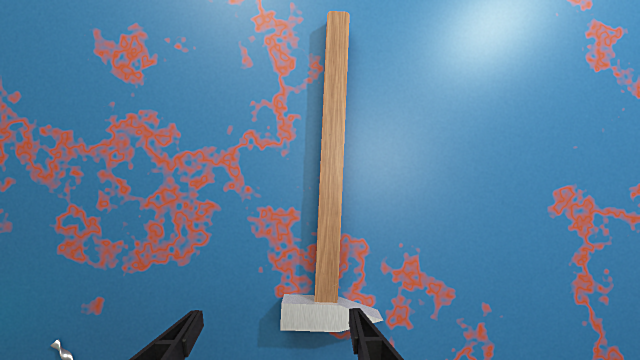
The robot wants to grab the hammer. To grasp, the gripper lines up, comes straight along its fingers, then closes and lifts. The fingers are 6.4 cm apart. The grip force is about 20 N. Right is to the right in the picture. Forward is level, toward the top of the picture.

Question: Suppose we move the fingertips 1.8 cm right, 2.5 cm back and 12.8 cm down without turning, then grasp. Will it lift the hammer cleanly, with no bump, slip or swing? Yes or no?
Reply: Yes
